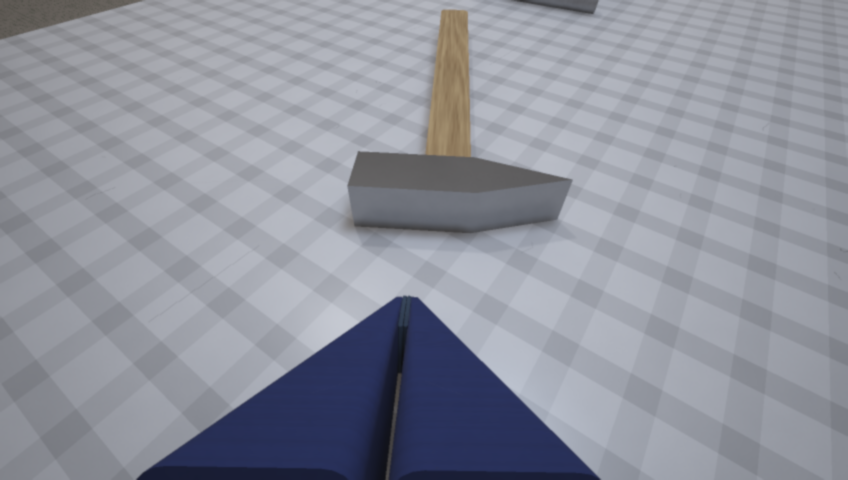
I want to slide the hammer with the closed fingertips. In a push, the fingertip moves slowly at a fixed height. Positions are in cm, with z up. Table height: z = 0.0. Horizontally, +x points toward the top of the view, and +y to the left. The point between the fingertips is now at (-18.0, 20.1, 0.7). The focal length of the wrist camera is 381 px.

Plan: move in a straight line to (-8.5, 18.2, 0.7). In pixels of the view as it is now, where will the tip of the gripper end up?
(444, 173)

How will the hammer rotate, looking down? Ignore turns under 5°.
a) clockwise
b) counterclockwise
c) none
c
